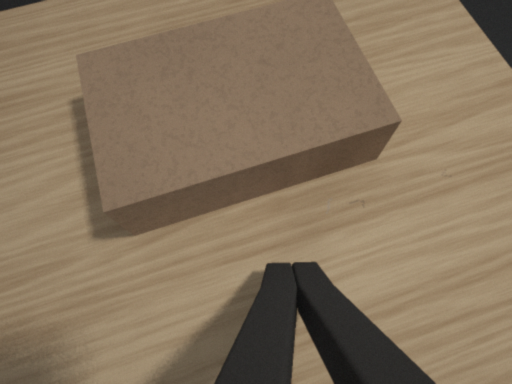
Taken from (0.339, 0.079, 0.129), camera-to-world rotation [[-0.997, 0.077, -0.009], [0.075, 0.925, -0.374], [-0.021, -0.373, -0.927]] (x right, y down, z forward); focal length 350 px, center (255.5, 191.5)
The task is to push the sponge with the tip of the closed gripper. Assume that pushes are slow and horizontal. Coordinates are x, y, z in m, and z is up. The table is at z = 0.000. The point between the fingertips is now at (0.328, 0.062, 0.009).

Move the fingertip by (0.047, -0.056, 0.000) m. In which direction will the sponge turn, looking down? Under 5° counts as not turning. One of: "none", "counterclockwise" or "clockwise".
clockwise

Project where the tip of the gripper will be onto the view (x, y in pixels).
(157, 142)

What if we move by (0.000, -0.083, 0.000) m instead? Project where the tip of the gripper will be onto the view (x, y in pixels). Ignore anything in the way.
(269, 77)
